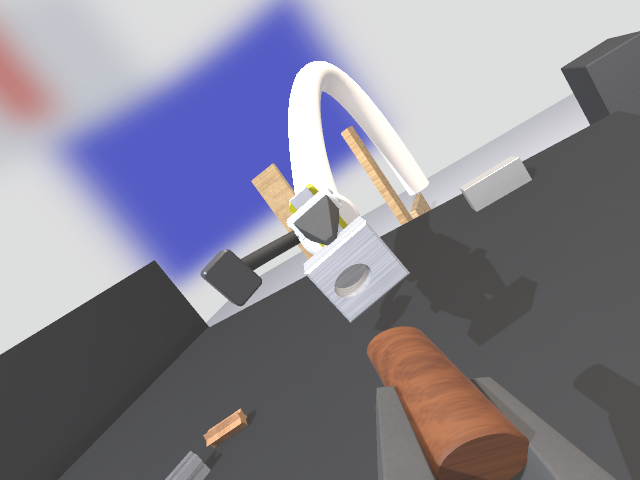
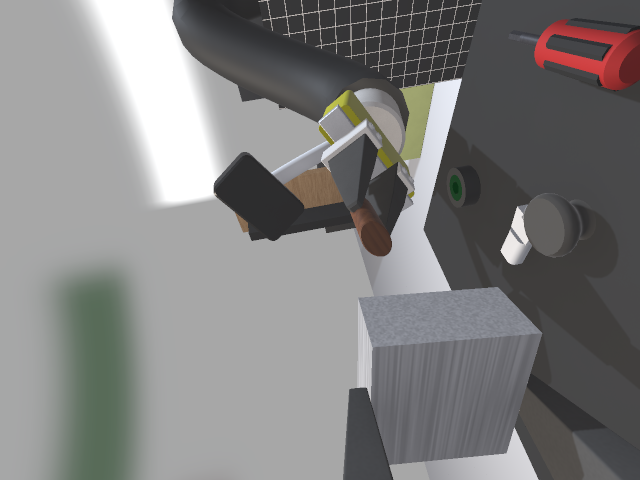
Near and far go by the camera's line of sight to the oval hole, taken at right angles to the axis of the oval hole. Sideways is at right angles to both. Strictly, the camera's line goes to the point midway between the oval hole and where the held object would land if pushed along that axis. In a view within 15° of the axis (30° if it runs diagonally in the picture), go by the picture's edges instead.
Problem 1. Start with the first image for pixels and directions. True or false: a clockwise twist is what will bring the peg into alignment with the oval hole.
False
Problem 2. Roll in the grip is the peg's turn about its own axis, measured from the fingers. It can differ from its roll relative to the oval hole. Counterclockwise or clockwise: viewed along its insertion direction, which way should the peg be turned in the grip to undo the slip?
It should be turned clockwise in the grip.
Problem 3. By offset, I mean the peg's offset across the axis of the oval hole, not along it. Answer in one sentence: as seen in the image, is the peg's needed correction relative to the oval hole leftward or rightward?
Its needed correction is leftward.
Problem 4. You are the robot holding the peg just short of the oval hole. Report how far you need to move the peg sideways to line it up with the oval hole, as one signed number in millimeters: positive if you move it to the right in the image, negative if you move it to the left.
-2.5 mm
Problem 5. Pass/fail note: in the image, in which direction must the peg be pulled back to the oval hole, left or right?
Left
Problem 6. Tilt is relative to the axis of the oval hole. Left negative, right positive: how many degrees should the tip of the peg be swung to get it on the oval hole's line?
4°
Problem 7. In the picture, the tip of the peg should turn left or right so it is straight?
right
